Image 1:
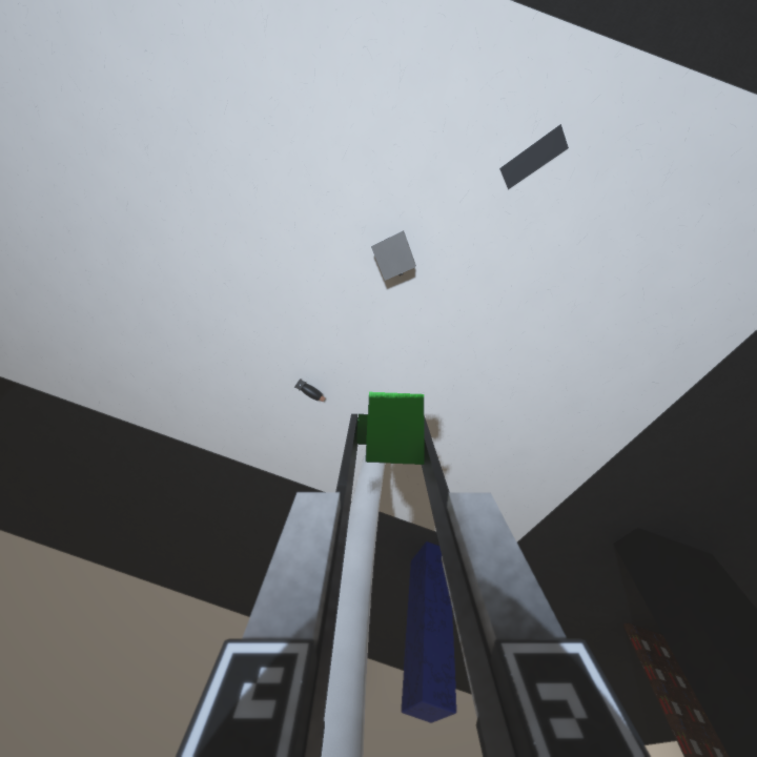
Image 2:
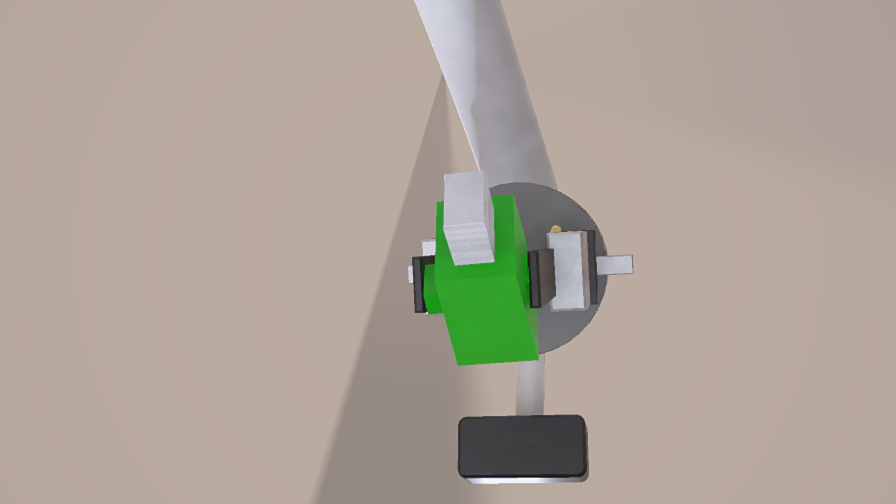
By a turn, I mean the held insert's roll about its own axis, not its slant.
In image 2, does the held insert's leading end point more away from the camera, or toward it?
Toward
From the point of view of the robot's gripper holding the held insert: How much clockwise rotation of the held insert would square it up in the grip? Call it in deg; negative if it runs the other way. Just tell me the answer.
-2
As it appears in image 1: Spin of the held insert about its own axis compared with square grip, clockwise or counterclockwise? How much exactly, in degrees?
Clockwise, 2 deg
